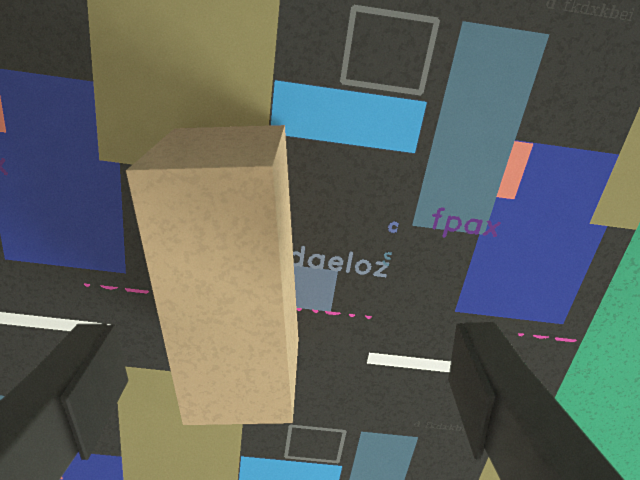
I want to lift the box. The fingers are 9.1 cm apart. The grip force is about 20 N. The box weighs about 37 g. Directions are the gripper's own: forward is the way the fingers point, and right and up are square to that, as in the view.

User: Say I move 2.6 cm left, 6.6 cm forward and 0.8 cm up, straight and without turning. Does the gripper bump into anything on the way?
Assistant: Yes.
